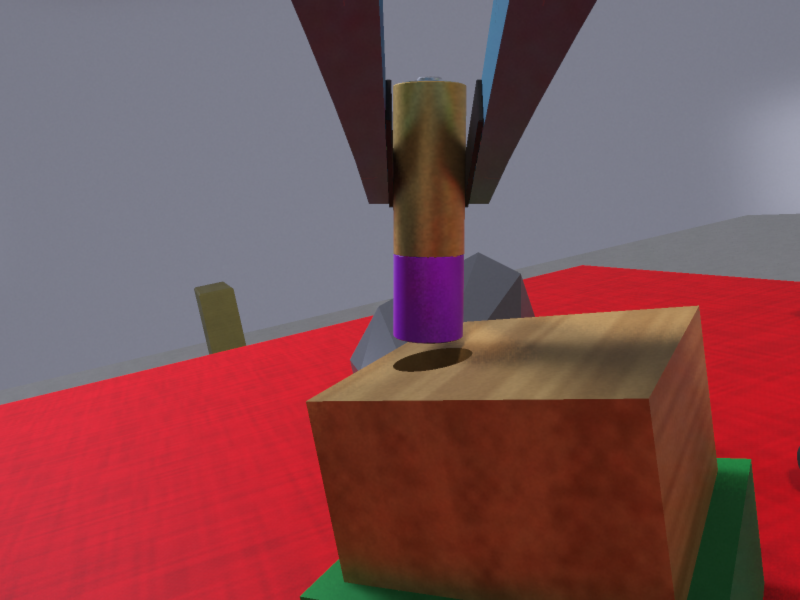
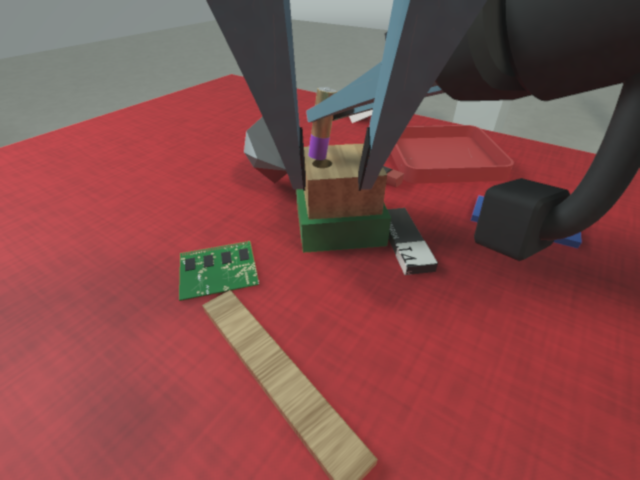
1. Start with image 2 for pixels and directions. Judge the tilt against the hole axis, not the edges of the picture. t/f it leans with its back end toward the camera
false
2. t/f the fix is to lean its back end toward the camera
true
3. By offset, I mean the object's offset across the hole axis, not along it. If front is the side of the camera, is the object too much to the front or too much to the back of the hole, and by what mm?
Too much to the back, 5 mm.
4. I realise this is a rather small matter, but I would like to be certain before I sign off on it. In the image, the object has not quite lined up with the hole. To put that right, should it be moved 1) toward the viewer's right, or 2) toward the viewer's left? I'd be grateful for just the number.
1
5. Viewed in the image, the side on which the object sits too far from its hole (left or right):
Left
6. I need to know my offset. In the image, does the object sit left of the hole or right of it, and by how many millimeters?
Left of it, 4 mm
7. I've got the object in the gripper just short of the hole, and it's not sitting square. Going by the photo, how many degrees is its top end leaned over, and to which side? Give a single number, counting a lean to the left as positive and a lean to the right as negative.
-9°
